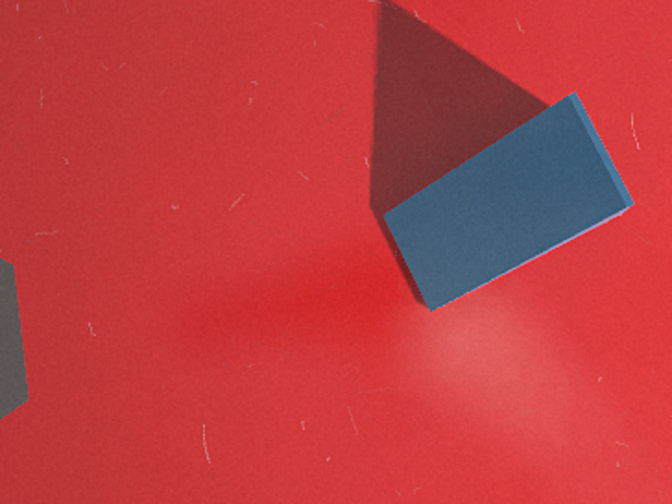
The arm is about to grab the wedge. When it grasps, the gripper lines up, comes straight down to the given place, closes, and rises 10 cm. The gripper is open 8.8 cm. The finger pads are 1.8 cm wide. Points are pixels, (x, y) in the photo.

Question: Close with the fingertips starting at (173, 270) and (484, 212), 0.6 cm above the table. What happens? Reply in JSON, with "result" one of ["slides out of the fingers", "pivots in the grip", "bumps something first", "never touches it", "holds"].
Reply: {"result": "bumps something first"}
